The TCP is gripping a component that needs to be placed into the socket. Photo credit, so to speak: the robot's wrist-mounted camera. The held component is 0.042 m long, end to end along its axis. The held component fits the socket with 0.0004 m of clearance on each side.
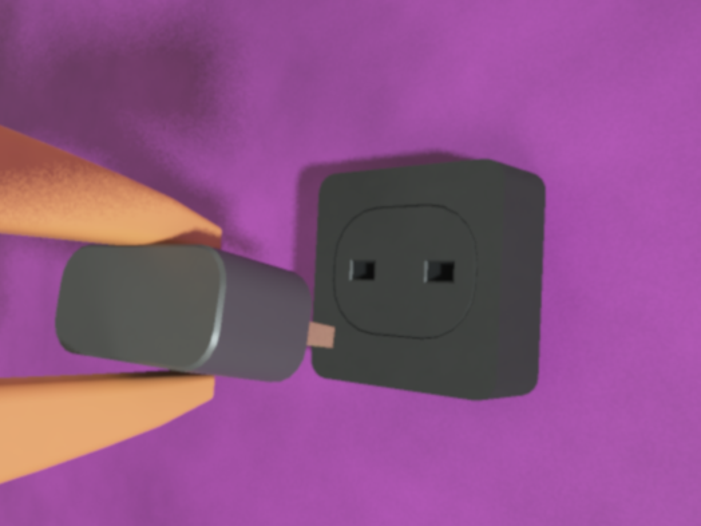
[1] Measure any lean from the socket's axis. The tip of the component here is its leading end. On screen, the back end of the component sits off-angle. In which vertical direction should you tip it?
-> Down
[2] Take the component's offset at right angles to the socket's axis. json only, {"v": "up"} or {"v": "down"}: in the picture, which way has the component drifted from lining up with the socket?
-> {"v": "down"}
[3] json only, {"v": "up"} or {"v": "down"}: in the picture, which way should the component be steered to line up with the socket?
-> {"v": "up"}
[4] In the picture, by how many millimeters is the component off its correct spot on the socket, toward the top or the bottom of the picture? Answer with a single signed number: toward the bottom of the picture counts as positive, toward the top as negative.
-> +15 mm
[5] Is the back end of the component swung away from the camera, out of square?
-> No
